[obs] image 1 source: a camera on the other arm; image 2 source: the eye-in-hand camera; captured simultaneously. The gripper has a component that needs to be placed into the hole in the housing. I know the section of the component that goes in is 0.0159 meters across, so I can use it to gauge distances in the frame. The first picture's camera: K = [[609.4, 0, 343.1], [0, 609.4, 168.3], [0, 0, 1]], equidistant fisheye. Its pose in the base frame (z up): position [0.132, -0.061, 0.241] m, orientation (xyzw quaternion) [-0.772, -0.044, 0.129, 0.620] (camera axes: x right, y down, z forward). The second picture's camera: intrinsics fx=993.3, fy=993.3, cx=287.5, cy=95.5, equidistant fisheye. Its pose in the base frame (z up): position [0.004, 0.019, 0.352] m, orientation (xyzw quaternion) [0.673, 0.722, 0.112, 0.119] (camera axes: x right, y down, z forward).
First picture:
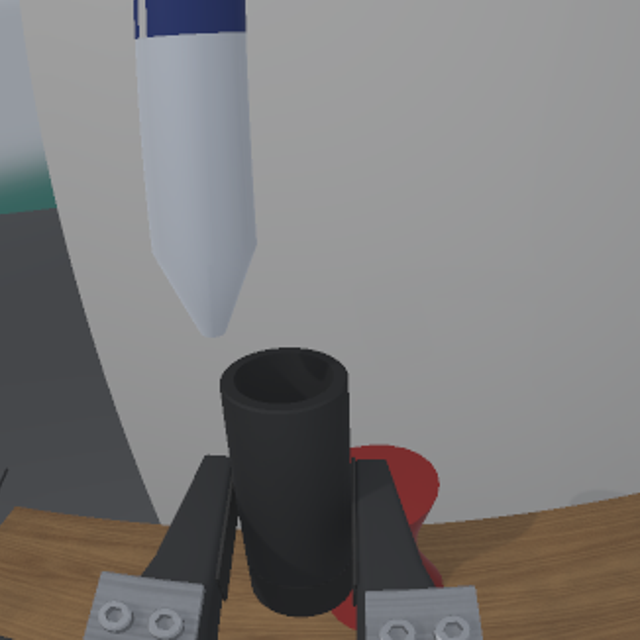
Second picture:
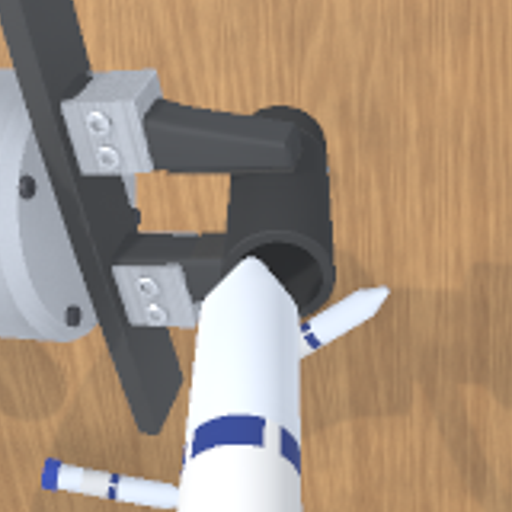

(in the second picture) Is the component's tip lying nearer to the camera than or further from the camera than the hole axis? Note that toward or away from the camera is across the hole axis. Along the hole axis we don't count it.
nearer
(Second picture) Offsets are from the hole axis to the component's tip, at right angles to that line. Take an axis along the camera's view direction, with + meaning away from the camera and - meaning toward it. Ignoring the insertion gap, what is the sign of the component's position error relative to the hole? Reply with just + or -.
-
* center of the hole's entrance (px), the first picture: (283, 376)
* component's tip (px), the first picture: (213, 331)
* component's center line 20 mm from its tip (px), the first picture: (201, 209)
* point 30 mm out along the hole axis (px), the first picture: (271, 201)
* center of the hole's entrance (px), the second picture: (278, 279)
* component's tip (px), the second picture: (251, 266)
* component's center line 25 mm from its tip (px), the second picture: (247, 360)
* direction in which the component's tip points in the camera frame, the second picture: [0.00, -0.43, 0.90]
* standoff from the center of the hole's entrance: 9.7 mm
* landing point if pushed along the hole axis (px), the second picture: (253, 236)
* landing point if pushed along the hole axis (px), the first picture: (219, 384)
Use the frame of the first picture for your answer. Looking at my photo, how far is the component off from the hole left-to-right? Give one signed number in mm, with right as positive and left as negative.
-10.6 mm
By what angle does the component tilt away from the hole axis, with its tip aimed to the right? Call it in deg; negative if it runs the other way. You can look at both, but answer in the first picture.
0
